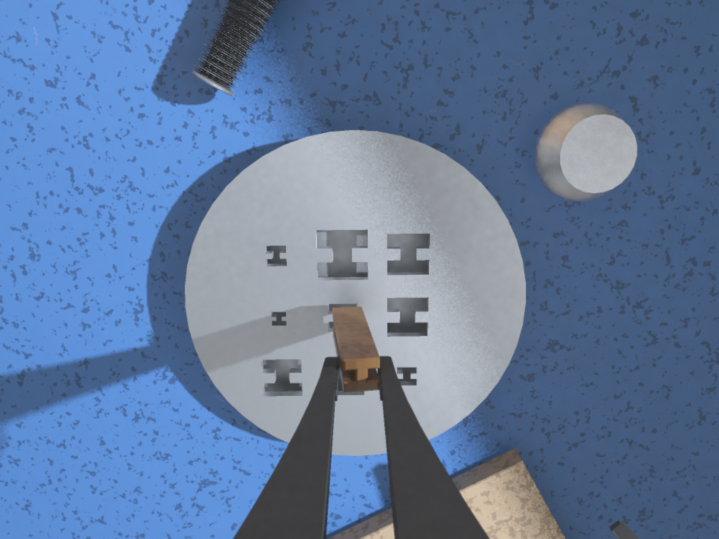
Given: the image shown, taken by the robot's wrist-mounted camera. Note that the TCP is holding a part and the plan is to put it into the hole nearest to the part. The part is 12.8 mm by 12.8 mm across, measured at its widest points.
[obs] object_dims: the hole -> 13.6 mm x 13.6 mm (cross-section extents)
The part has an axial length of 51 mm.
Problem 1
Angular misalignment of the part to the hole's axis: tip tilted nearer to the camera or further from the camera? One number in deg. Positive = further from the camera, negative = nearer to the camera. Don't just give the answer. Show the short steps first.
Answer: If it were straight, the part would be seen about 20° from end-on
It's seen about 23° from end-on
Its tail end leans 23 - 20 = 3° further from the camera, so its tip points nearer to the camera
Answer: -3
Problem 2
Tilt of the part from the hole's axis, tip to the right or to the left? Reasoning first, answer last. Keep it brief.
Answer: Tip at [346, 320]
50 mm back along its center line: [361, 374]
If it were straight, that would be at [344, 368]
The difference has a component of 17.0 px to the right
At about 2.86 px/mm, that's 17.0 / 2.86 = 5.9 mm
Its tail end leans asin(5.9 / 50) = 7° that way, so its tip points to the left
Answer: left
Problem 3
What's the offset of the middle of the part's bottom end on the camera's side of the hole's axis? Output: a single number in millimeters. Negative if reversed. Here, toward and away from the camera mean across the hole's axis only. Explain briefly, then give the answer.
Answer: Tip at [346, 320], hole at [343, 318]
Gap along the axis ≈ 11.6 mm
Pushed straight in, it lands at [347, 311]
Its miss has a component of 6.5 px nearer to the camera
Scale that way ≈ 2.05 px/mm
Offset = 6.5 / 2.05 = 3.2 mm
Answer: 3.2
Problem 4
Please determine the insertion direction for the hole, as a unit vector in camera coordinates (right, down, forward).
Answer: [-0.01, -0.24, 0.97]
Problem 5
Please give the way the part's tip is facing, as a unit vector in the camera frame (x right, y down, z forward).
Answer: [-0.12, -0.29, 0.95]
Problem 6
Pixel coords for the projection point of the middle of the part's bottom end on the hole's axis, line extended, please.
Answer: [342, 326]
